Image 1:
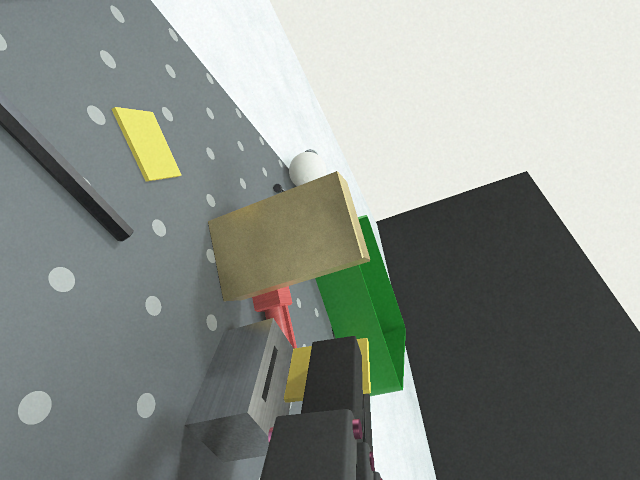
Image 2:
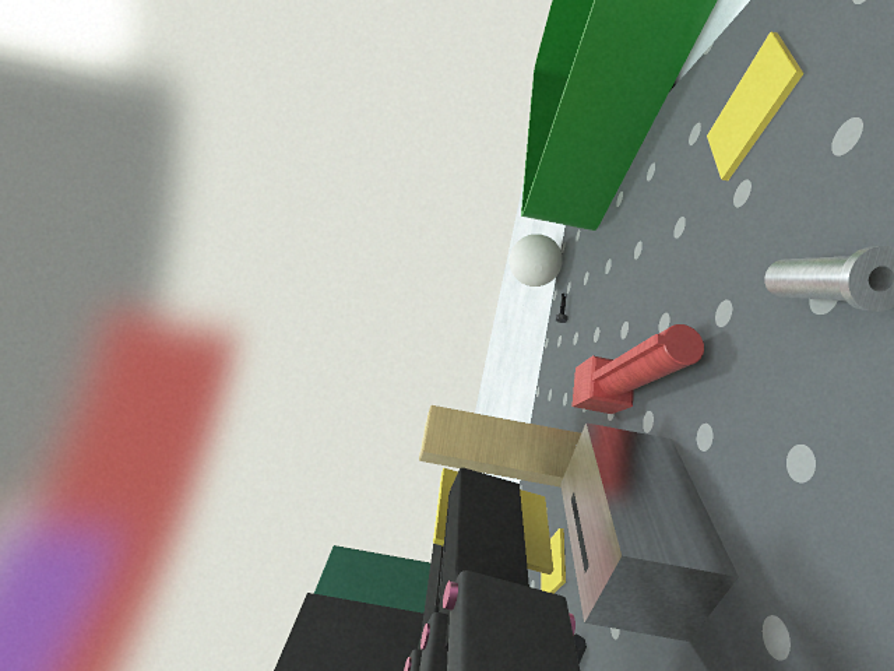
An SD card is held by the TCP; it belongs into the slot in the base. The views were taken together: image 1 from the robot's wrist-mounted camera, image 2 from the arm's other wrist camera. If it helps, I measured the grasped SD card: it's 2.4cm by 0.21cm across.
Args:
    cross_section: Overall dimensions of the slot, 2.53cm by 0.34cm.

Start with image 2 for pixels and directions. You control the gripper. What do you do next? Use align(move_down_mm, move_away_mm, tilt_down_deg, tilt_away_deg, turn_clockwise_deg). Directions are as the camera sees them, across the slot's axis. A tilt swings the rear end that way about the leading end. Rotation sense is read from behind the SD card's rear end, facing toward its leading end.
align(-2.4, 2.0, 5, 5, -1)
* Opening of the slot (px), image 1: (270, 371)
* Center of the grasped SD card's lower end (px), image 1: (289, 373)
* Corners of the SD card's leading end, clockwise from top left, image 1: (293, 348), (294, 352), (285, 402), (283, 399)
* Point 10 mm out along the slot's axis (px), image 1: (291, 366)
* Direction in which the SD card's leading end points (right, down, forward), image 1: [-0.96, 0.20, 0.21]
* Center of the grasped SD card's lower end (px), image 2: (548, 533)
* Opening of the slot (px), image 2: (579, 529)
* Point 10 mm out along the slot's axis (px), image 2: (544, 523)
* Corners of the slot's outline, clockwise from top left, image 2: (574, 491), (589, 566), (584, 574), (570, 498)
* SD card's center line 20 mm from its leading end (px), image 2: (480, 514)
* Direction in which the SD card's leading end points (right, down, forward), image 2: [0.95, 0.29, 0.08]
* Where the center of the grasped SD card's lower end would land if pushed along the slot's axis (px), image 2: (580, 539)
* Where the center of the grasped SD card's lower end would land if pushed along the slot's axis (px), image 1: (268, 378)

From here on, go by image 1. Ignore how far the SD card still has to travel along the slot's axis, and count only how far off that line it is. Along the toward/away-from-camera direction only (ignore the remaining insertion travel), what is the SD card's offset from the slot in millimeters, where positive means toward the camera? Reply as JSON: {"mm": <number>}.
{"mm": 2.1}

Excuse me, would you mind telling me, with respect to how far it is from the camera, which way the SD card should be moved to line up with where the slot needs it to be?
Farther from the camera

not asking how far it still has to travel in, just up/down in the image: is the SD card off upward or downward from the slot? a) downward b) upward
a

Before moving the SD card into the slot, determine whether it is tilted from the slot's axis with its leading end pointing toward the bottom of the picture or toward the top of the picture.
Up

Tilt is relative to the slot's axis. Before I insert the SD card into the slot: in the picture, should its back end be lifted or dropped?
Lifted
